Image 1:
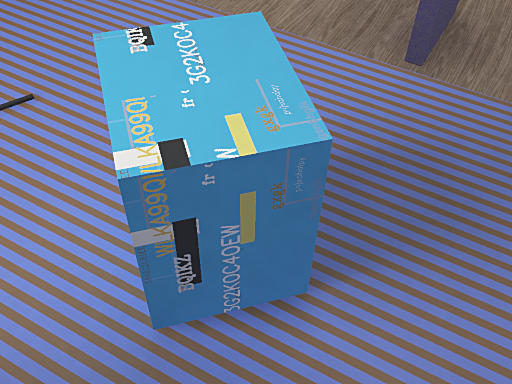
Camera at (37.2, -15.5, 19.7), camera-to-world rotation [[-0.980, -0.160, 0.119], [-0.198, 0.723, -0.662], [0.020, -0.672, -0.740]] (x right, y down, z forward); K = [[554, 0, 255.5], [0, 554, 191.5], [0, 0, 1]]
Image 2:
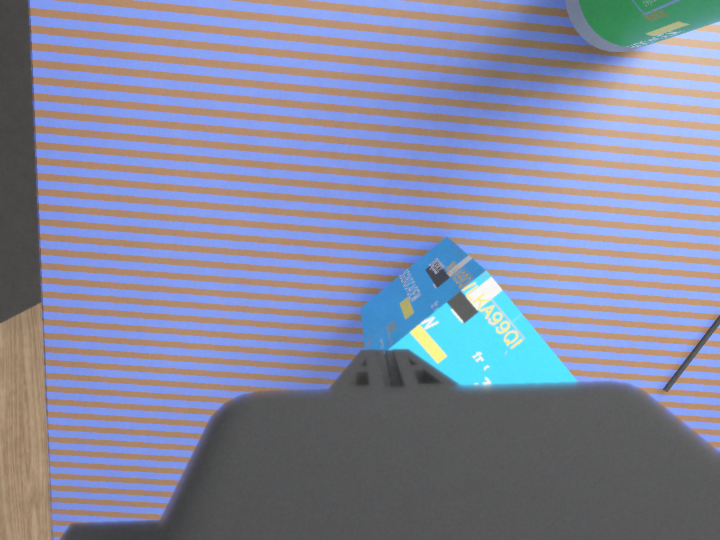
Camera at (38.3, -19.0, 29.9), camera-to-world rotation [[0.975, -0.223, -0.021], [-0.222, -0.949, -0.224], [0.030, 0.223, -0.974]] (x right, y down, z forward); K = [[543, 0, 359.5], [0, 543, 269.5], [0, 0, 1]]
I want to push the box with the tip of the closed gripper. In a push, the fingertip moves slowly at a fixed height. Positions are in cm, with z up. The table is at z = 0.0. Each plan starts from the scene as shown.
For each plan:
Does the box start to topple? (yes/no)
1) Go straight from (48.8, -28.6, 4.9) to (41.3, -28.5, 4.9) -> no
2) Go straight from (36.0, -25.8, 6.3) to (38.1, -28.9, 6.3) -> no
